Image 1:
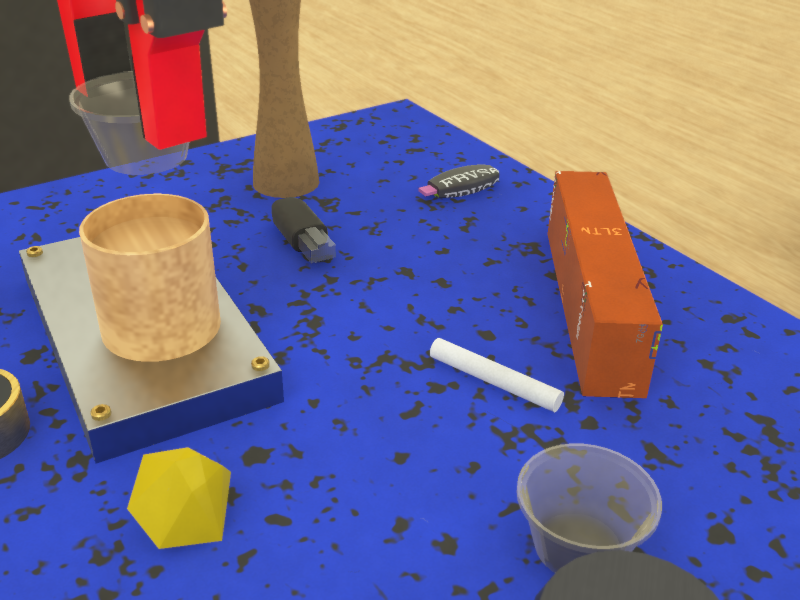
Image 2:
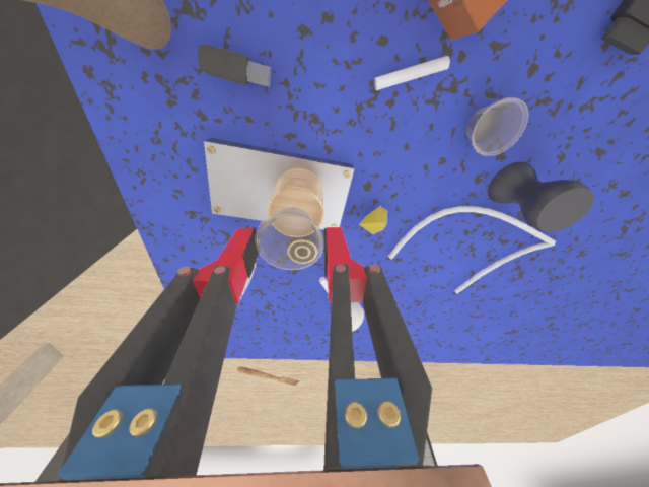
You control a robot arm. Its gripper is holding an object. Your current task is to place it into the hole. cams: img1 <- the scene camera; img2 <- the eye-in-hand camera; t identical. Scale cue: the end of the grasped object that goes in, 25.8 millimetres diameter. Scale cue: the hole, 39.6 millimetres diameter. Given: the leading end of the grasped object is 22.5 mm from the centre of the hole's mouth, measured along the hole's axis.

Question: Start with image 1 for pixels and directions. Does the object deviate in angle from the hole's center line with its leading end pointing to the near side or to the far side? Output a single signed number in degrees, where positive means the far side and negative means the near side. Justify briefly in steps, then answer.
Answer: If it were straight, the object would be seen about 66° from end-on
It's seen about 66° from end-on
Its tail end leans 66 - 66 = 0°
=> 0

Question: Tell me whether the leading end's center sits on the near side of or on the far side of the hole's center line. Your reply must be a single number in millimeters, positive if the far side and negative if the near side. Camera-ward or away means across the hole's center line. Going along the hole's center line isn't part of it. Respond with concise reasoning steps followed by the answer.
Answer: Image 1: leading end at (146, 157), hole at (144, 221)
Image 2: leading end at (293, 224), hole at (296, 214)
Let g be the gap along the axis, d the offset away from image 1's camera, and s the offset to the right in image 1
s ≈ 3.8 mm
In image 1 it looks 20.5 mm out along the axis: 0.88 g + 0.47 d = 20.5
In image 2 it looks -0.8 mm across the axis (right is positive): -0.98 d + 0.18 s = -0.8
Solving: g = 22.5 mm, d = 1.5 mm
=> 1.5

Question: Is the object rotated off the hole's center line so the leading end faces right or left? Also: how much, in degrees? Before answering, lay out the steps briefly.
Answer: Leading end at (146, 157)
10 mm back along its center line: (142, 128)
If it were straight, that would be at (142, 128)
The difference has a component of 0.1 px left
At about 3.24 px/mm, that's 0.1 / 3.24 = 0.0 mm
Its tail end leans asin(0.0 / 10) = 0° that way
=> 0°
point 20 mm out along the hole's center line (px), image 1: (135, 167)
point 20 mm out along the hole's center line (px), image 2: (293, 228)
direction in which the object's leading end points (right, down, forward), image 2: [-0.03, -0.58, 0.81]
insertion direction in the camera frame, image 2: [-0.03, -0.58, 0.81]
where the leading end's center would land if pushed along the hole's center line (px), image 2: (295, 209)
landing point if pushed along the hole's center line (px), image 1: (156, 218)

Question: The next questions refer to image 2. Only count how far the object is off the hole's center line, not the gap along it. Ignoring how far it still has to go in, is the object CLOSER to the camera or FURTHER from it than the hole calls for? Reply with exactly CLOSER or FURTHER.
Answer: CLOSER

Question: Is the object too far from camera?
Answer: No
